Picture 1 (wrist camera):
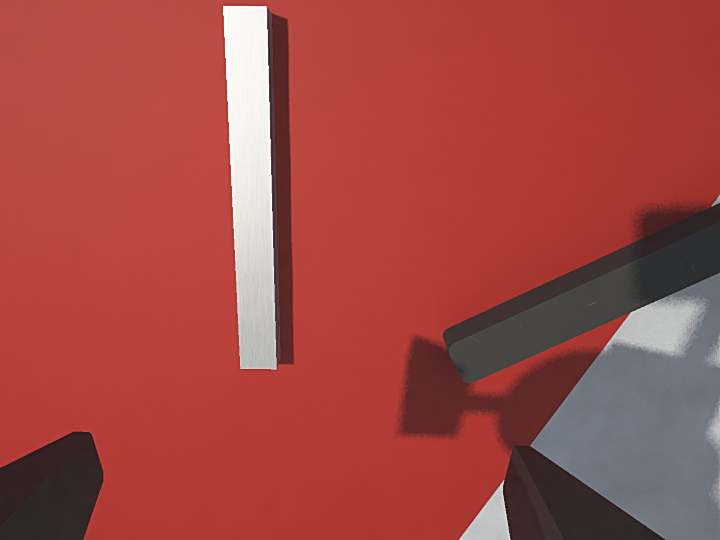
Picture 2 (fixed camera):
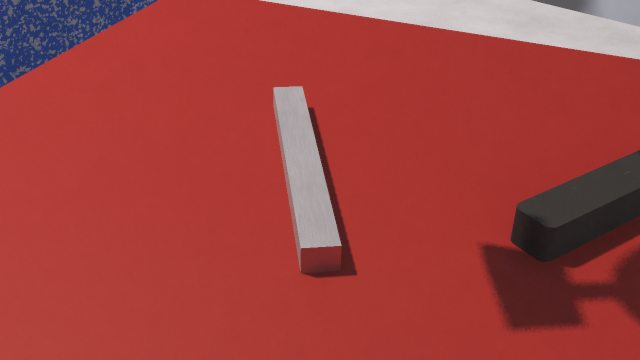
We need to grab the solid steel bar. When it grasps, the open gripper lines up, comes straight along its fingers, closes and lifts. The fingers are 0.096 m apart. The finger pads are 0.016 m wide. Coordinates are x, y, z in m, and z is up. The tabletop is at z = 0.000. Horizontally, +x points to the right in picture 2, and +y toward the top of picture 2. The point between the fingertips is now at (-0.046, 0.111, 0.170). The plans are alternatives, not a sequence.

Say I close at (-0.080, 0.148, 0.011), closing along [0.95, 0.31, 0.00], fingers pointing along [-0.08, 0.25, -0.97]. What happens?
It's held firmly, and lifts cleanly.

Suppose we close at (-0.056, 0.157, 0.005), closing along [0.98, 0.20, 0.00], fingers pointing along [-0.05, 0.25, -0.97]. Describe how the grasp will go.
It's held firmly, and lifts cleanly.

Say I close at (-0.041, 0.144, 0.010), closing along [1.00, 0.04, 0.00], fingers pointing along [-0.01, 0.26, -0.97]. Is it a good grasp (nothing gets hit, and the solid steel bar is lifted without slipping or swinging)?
No.

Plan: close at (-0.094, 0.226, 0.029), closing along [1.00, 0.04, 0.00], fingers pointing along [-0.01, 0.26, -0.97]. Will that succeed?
No.

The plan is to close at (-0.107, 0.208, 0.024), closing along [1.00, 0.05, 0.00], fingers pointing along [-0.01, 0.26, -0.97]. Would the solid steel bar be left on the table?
Yes.

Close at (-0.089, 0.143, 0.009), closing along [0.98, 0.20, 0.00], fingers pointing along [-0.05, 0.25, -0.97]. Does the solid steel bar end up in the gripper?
Yes.

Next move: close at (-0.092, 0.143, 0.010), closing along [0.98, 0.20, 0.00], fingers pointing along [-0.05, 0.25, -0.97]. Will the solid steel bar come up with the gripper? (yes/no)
yes

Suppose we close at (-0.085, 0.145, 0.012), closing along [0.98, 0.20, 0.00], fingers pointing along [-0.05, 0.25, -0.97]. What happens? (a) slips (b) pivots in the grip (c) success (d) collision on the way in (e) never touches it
c

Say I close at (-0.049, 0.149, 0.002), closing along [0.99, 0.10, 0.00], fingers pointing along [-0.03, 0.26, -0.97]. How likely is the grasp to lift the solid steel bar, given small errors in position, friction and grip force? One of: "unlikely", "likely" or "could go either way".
unlikely
